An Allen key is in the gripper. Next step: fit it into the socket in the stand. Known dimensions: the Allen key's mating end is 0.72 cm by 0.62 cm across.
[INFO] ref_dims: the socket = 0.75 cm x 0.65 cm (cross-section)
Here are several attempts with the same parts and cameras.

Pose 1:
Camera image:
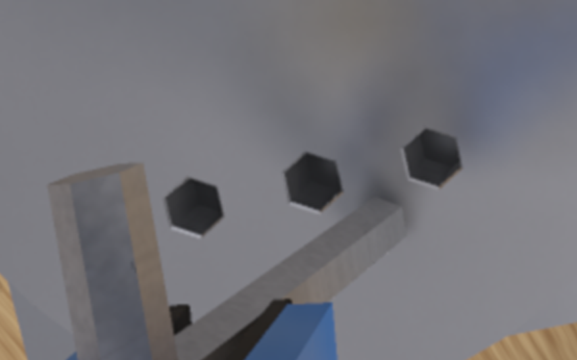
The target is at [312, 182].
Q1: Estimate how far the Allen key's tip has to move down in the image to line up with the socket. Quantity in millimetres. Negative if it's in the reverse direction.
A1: -5.0

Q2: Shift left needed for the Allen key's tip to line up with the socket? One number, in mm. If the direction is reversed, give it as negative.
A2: 8.5

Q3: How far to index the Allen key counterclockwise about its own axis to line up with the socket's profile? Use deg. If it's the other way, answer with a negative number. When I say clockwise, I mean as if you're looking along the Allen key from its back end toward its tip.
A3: 1.4

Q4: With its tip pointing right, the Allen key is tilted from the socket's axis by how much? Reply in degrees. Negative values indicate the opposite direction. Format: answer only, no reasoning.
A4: 5.7

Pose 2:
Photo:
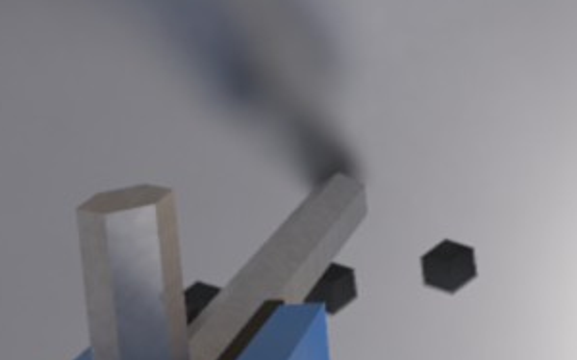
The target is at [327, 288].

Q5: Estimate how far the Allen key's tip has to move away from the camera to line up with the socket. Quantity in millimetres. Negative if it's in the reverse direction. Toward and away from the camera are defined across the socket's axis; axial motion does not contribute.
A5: 13.0

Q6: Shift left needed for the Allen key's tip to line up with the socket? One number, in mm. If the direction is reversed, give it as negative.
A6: 1.0

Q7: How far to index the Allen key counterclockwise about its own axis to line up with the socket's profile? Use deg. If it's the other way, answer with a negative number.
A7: 1.2

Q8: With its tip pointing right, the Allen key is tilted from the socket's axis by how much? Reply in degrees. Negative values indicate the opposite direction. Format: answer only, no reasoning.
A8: 14.5

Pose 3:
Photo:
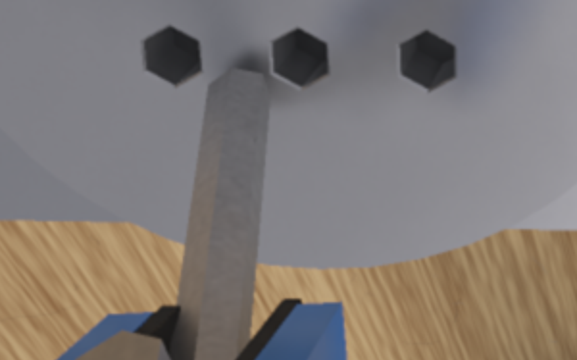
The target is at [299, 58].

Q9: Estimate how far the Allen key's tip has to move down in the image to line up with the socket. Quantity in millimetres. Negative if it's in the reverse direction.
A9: -3.3

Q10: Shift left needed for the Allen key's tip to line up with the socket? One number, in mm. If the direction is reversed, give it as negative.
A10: -6.9

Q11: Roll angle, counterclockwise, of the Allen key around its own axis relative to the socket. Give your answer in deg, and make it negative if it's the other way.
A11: 7.7

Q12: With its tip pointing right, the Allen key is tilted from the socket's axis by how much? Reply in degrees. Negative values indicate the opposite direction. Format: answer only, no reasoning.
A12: -13.1

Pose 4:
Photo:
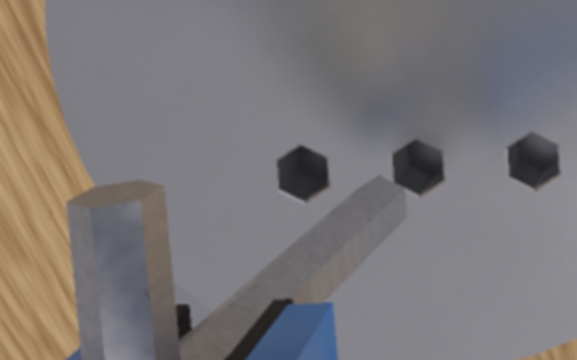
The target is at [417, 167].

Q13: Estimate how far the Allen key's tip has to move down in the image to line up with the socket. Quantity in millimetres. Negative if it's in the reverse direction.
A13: -1.4

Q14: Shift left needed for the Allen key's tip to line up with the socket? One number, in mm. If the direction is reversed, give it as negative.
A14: -1.9

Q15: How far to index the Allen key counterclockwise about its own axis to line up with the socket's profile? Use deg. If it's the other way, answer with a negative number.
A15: 0.0

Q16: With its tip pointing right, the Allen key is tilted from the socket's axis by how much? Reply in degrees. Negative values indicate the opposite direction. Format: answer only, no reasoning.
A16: 6.0
